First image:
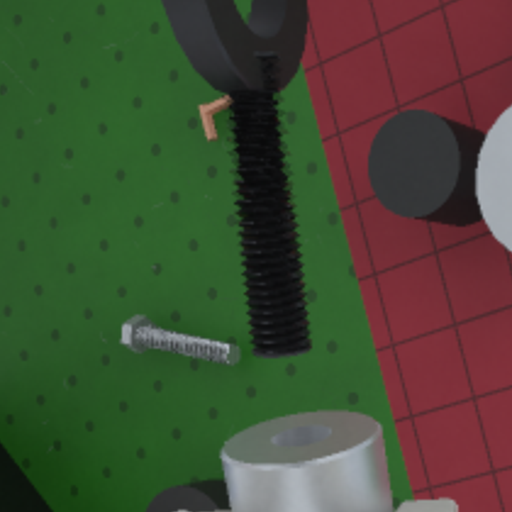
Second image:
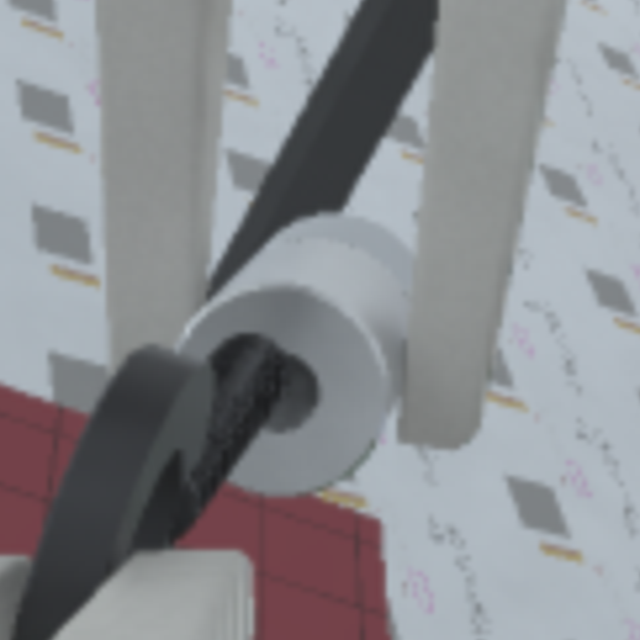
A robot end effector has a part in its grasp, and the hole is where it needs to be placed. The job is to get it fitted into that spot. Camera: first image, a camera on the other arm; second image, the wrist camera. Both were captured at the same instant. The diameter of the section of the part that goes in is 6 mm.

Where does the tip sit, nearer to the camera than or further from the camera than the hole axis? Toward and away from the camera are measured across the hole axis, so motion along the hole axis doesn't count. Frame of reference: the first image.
nearer
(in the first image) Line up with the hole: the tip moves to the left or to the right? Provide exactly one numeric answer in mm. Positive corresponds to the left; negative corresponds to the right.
-0.5
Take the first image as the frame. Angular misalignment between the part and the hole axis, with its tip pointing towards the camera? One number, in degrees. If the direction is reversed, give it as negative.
+2.3
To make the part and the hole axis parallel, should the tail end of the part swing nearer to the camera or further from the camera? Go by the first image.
nearer
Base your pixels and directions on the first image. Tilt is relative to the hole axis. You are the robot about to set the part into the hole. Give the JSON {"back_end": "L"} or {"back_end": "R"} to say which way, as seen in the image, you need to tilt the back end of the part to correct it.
{"back_end": "L"}
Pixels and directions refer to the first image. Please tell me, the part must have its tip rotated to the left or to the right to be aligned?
To the right.
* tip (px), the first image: (282, 351)
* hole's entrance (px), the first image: (302, 435)
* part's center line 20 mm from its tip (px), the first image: (258, 144)
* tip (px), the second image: (251, 372)
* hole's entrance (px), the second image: (278, 392)
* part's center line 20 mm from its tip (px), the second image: (181, 459)
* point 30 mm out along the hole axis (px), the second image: (201, 504)
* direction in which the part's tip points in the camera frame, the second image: [0.04, -0.24, 0.97]
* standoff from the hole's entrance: 10.4 mm
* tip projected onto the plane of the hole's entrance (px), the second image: (274, 341)
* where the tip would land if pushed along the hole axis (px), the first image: (299, 448)
